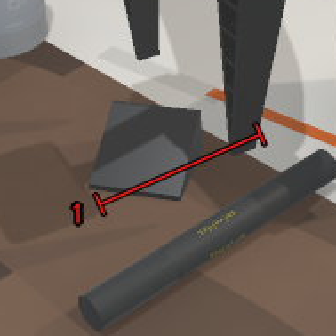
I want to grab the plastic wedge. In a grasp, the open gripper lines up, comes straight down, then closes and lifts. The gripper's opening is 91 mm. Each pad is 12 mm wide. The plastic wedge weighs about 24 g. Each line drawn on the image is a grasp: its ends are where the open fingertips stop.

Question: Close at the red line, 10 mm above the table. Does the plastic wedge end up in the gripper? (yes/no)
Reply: no
